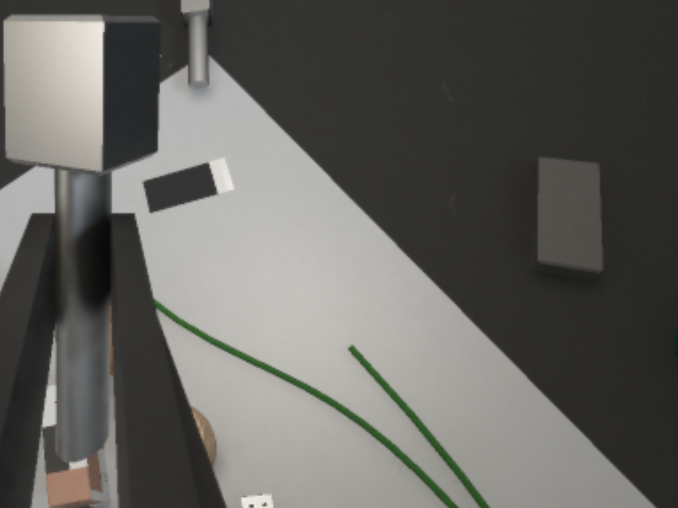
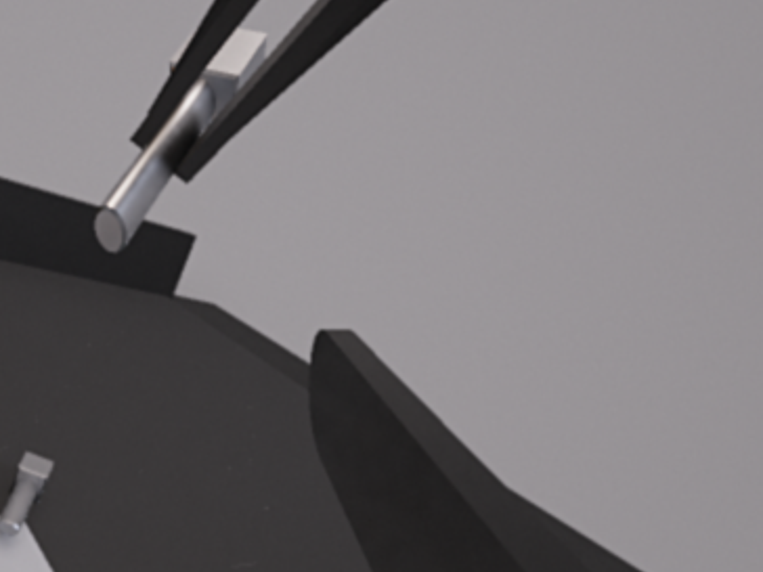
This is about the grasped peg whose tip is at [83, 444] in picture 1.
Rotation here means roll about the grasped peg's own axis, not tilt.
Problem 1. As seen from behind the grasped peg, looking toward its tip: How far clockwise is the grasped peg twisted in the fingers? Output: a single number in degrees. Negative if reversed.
31.6
